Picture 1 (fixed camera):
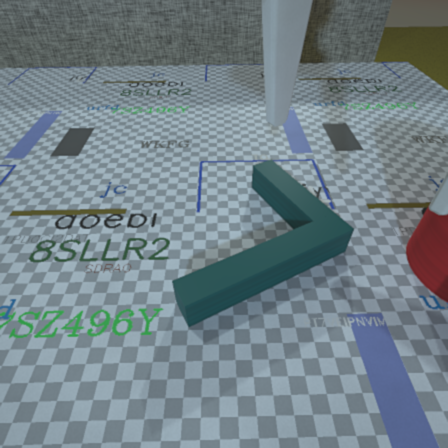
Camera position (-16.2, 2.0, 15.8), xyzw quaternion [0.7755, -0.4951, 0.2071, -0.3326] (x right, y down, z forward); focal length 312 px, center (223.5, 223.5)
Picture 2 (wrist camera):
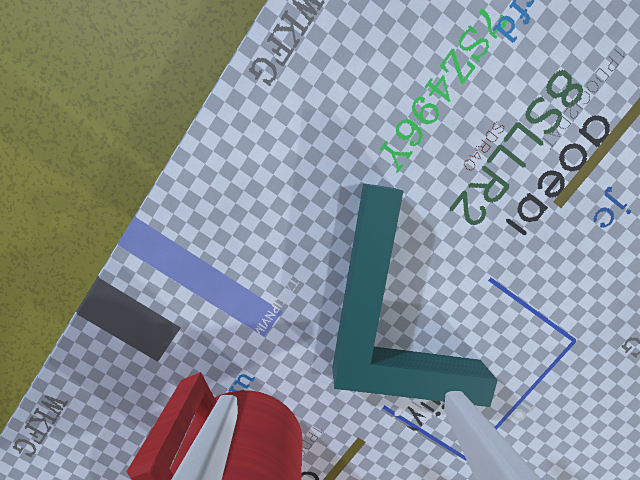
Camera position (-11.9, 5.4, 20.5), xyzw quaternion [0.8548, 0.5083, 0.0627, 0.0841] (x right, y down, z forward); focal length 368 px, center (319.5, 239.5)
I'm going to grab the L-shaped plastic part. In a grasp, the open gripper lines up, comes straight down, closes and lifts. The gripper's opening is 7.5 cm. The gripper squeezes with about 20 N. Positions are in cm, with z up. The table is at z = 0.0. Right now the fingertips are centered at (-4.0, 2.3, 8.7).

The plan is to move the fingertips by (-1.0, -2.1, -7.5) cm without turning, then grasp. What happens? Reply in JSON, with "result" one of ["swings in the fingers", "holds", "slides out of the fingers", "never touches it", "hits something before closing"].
{"result": "hits something before closing"}

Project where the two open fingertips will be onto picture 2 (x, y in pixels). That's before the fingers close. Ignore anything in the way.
(222, 320) and (357, 319)

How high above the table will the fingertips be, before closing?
1.2 cm

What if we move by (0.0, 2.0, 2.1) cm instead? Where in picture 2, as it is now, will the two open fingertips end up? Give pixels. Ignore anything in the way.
(281, 420) and (529, 416)

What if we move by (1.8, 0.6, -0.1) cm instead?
(277, 434) and (478, 430)
